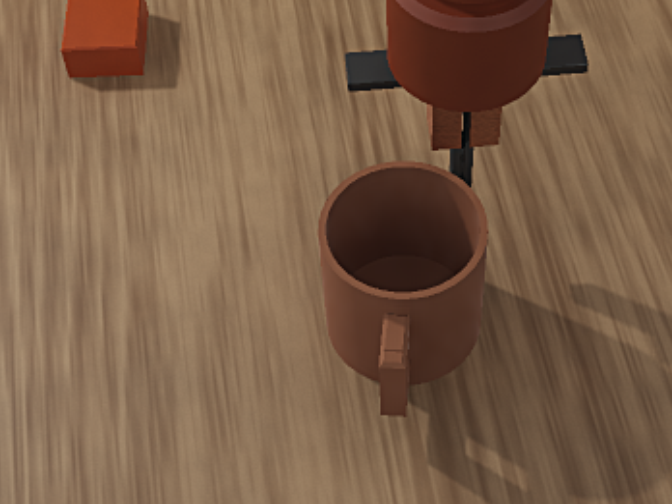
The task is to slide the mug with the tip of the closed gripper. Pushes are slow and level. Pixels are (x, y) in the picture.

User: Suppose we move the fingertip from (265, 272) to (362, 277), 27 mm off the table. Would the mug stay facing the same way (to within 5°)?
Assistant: No

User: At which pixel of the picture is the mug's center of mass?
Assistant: (402, 292)

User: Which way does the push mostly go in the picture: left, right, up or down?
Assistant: right
